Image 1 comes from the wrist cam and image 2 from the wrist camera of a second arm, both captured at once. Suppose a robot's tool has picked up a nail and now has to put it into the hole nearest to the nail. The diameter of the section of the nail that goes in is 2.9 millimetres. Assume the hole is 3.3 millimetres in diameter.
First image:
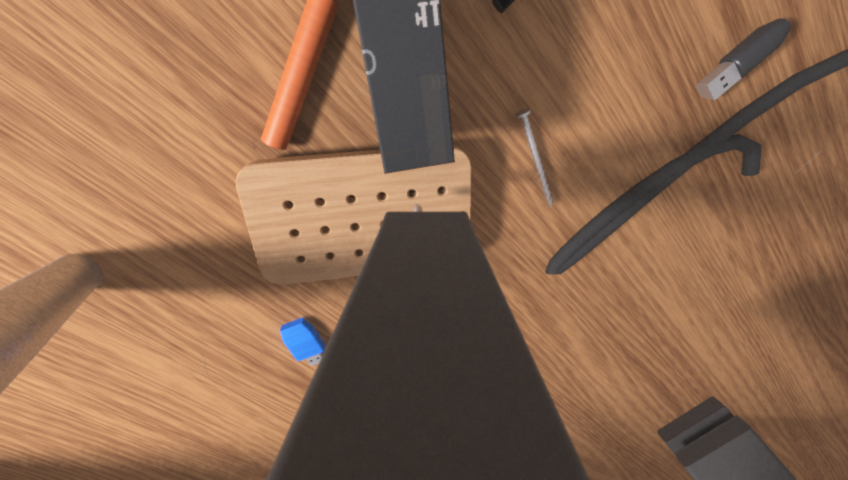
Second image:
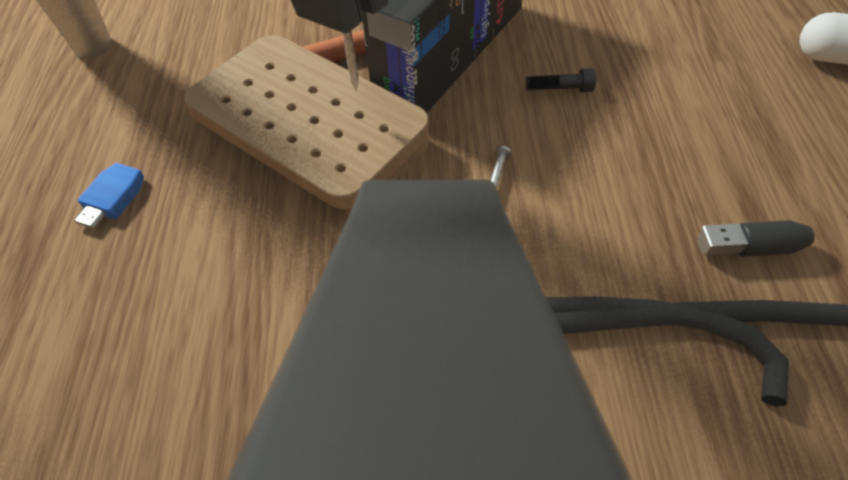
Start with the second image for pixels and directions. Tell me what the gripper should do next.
It's lined up and straight, so slide it straight in.
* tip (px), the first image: [416, 204]
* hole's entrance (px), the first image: [412, 193]
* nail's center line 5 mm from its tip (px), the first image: [417, 209]
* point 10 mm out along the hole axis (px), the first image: [415, 202]
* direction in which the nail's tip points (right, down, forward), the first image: [-0.13, -0.44, 0.89]
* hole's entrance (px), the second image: [359, 114]
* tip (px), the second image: [356, 91]
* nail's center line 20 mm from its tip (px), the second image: [348, 43]
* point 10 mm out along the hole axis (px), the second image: [356, 93]
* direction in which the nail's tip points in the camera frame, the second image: [0.03, 0.58, 0.81]
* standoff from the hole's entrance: 11.3 mm
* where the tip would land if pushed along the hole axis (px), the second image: [359, 114]
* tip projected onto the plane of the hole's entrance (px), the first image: [412, 193]
